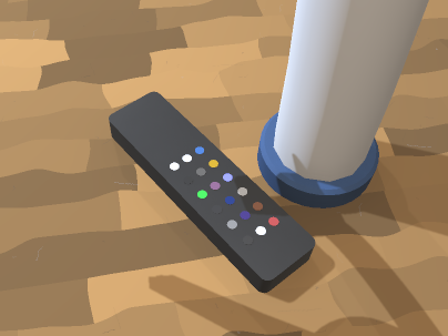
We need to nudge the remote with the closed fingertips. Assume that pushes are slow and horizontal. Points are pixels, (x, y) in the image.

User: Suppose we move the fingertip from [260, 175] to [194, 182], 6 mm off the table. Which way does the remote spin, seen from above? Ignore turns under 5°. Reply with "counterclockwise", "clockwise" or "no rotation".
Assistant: no rotation

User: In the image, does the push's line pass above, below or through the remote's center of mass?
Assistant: Through it

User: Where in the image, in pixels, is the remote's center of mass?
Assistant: [204, 183]

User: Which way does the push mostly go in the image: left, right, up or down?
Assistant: left
